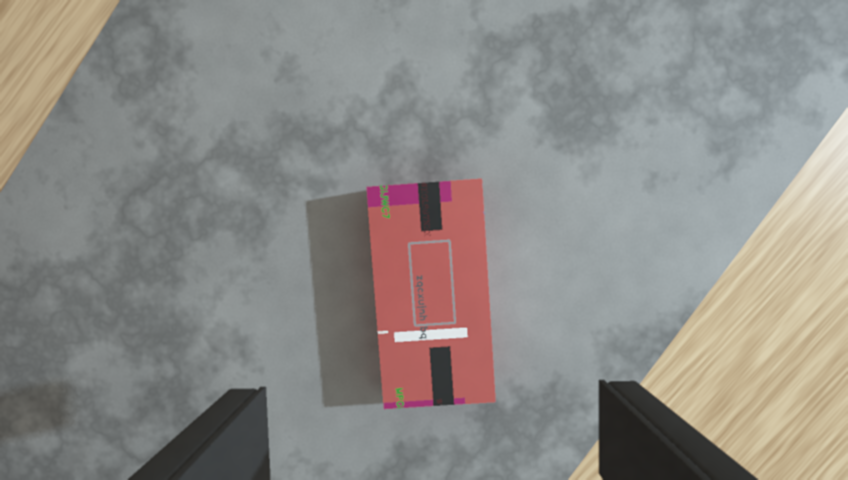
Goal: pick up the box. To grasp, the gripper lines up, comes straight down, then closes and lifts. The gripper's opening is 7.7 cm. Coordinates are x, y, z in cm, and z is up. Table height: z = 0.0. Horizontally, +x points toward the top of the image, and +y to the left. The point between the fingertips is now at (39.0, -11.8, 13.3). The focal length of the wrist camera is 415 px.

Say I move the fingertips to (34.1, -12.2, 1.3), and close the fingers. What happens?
It's held firmly, and lifts cleanly.

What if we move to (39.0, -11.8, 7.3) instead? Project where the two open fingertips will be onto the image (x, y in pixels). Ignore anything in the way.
(329, 348) and (532, 344)

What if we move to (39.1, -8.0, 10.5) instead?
(183, 377) and (436, 372)

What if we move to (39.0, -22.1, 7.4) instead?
(604, 350) and (810, 346)

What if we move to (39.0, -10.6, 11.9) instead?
(245, 404) and (531, 398)

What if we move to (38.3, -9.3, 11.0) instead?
(218, 410) and (480, 405)

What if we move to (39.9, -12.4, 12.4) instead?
(307, 377) and (609, 371)

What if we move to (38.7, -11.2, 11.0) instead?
(282, 399) and (545, 394)
